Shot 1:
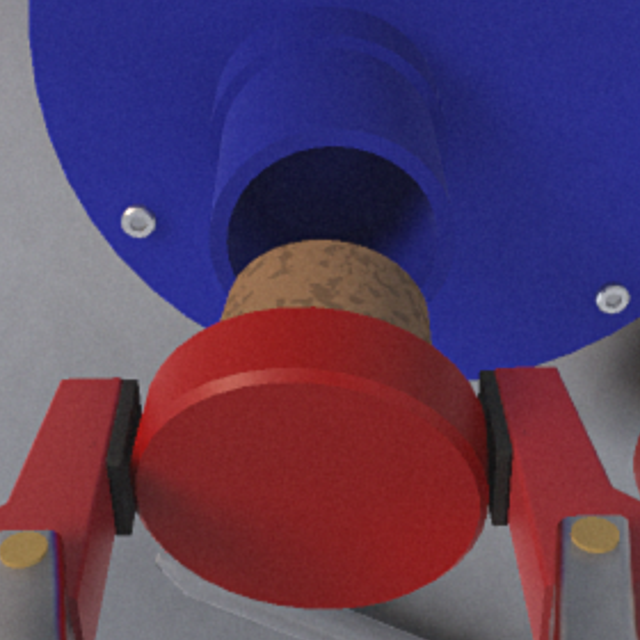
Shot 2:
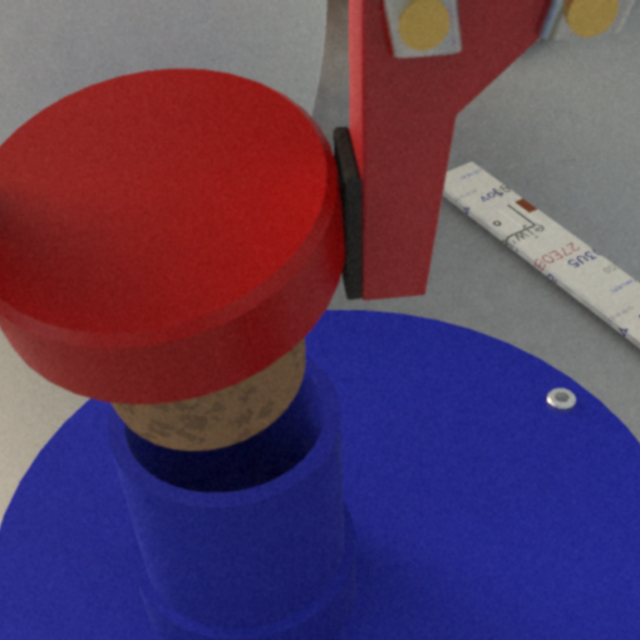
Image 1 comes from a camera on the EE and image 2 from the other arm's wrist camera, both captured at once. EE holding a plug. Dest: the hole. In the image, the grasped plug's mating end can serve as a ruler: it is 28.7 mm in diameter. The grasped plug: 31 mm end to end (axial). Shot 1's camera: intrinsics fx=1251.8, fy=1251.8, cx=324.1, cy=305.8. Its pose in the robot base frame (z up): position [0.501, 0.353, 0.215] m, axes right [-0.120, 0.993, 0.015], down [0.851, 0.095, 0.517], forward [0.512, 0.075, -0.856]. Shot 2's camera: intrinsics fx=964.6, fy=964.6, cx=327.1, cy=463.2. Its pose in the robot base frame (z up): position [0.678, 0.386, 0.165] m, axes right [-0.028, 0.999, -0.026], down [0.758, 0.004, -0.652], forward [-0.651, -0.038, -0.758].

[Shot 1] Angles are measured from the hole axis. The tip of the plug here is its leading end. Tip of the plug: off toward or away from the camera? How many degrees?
Toward, 9.5°
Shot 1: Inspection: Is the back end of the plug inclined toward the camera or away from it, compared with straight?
The back end is inclined 9.5° away from the camera.
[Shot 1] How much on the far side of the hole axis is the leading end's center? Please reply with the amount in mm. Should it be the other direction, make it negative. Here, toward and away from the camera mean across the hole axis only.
+4
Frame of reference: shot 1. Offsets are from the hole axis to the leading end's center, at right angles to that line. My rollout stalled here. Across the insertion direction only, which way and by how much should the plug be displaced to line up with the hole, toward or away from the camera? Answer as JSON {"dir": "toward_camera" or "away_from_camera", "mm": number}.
{"dir": "toward_camera", "mm": 4}
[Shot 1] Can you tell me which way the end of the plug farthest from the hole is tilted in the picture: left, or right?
Left
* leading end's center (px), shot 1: (327, 320)
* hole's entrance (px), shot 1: (332, 243)
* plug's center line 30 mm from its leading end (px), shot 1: (307, 498)
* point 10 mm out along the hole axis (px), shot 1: (334, 279)
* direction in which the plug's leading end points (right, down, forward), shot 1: [0.07, -0.65, 0.75]
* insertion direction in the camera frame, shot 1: [-0.02, -0.52, 0.86]
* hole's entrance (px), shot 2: (224, 415)
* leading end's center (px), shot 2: (206, 365)
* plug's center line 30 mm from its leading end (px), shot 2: (147, 195)
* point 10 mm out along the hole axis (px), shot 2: (216, 365)
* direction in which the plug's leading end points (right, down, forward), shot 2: [0.10, 0.51, 0.86]
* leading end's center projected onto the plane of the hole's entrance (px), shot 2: (218, 435)
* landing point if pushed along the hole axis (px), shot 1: (325, 268)
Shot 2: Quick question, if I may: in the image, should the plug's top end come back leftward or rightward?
It should come back 6.0° rightward.
